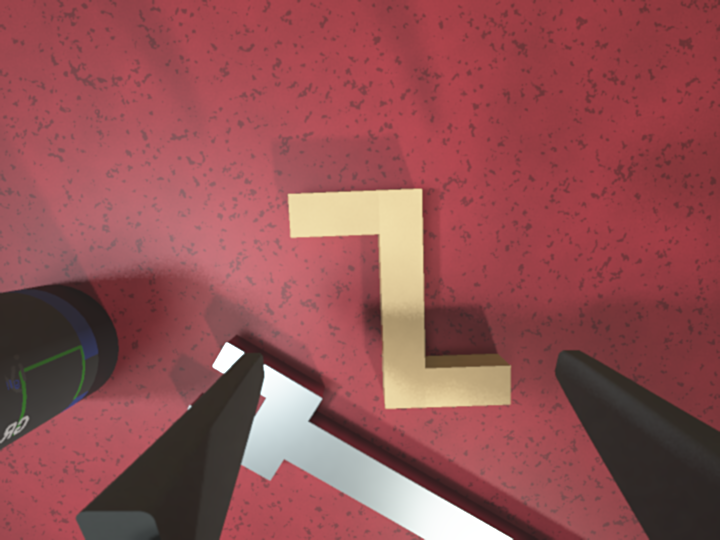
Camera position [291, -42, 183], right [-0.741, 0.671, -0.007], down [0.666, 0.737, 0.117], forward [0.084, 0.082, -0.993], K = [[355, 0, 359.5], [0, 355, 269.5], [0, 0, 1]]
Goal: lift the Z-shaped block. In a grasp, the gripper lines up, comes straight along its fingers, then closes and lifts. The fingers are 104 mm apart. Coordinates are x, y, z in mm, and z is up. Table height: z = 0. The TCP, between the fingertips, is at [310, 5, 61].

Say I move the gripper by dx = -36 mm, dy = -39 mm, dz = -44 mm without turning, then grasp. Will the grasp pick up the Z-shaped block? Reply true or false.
false

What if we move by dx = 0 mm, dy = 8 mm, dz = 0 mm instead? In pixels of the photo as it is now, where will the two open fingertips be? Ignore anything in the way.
[279, 381] and [570, 378]

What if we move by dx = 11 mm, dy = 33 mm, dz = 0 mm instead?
[305, 449] and [589, 447]
